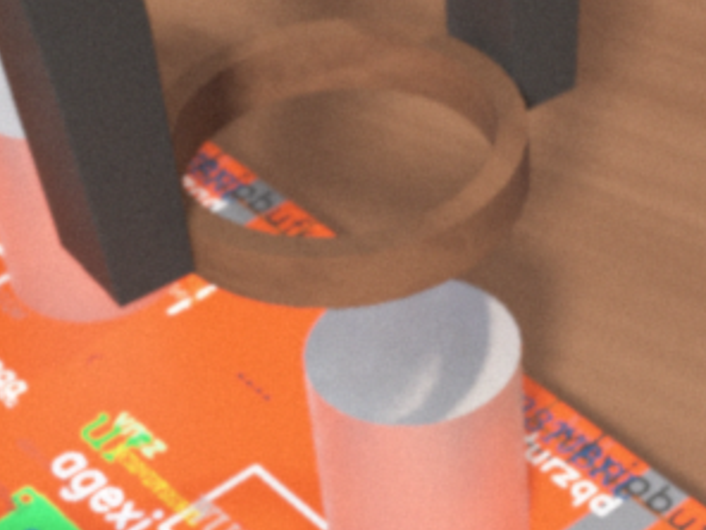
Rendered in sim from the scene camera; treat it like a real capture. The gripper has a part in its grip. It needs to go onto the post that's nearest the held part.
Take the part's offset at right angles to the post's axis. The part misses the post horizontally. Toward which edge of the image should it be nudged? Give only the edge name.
right
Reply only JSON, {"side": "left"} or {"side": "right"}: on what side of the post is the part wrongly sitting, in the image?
{"side": "left"}
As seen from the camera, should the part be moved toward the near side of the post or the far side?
near
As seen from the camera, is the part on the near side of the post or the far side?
far
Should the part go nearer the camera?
Yes
